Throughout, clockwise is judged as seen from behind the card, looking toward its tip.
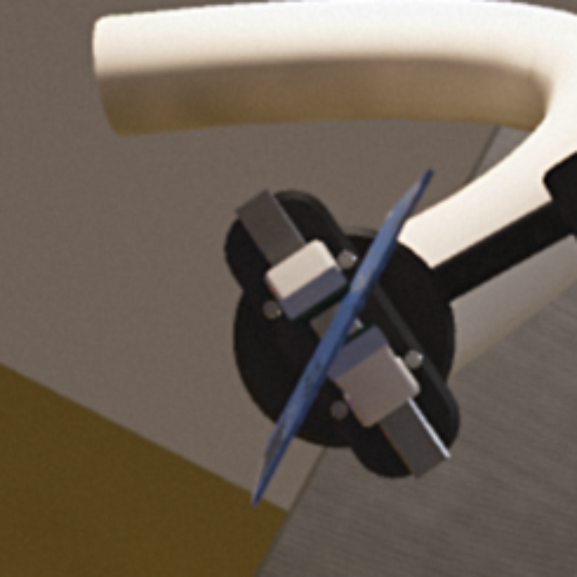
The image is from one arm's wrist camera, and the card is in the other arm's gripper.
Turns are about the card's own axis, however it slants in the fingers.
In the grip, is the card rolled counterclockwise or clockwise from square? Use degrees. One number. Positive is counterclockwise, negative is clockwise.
-28
